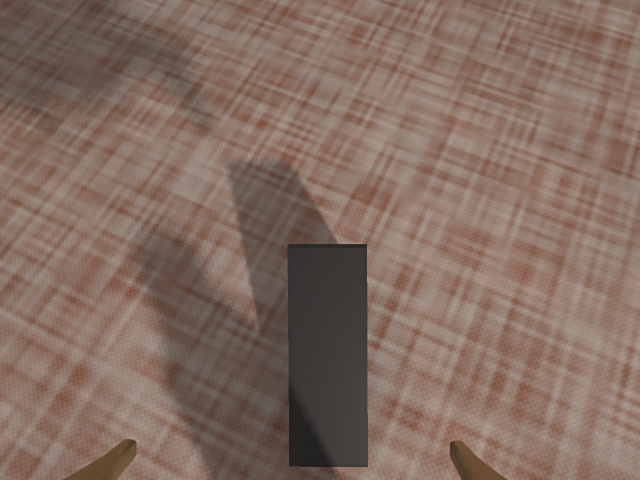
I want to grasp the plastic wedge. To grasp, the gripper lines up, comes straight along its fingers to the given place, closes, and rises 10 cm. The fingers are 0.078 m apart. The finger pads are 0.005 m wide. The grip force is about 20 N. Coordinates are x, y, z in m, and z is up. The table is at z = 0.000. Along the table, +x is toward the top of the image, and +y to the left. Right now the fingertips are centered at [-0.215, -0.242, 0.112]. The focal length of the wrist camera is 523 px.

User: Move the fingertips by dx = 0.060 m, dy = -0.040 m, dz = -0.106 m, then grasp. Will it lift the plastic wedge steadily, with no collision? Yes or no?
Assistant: No
